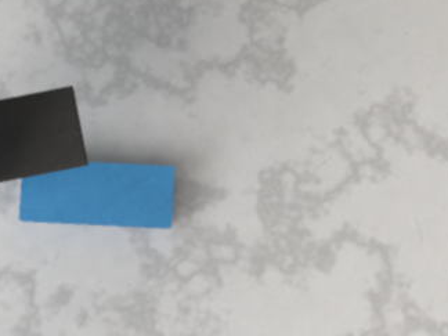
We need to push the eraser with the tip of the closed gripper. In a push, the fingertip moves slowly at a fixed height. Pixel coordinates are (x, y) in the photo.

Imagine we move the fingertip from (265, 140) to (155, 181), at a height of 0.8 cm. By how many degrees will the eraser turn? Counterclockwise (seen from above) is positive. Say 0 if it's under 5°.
0
